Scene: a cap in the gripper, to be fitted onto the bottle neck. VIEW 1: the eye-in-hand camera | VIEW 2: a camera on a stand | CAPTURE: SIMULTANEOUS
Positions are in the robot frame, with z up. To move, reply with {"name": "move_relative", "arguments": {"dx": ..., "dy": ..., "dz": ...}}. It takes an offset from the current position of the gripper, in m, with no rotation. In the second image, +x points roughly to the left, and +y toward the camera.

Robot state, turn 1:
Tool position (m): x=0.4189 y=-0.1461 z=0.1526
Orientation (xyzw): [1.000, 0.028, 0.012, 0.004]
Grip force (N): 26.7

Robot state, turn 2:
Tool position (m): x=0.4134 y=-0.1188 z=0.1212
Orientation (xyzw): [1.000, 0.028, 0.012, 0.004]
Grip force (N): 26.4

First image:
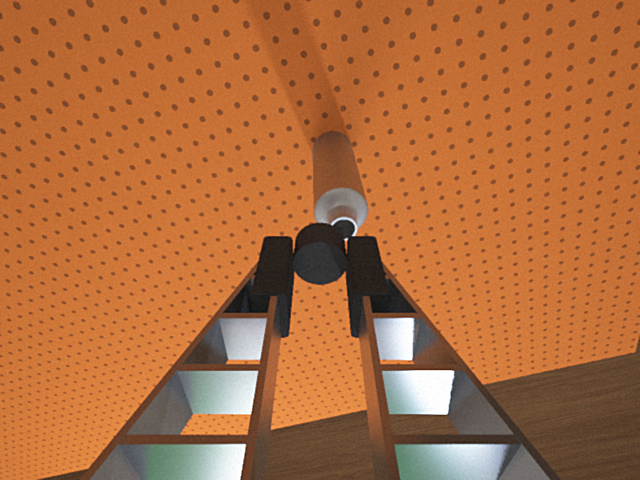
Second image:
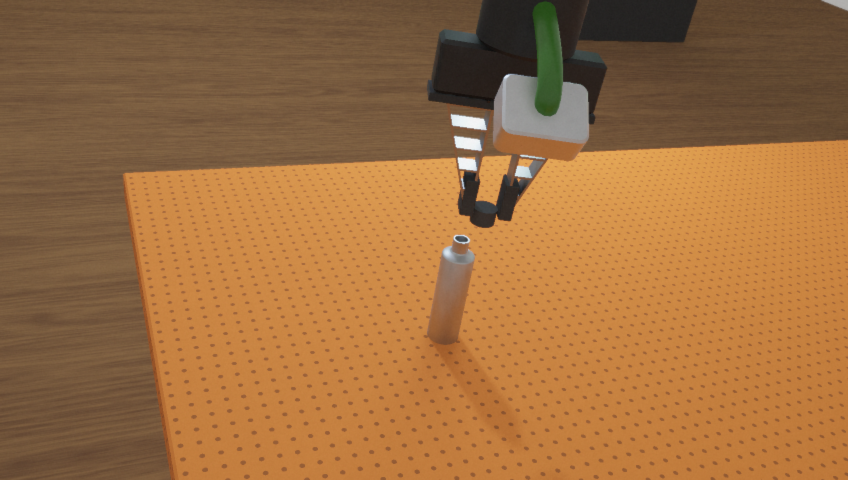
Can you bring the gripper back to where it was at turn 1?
{"name": "move_relative", "arguments": {"dx": 0.0055, "dy": -0.0273, "dz": 0.0314}}
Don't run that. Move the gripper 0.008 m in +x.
{"name": "move_relative", "arguments": {"dx": 0.0080, "dy": 0.0000, "dz": 0.0000}}
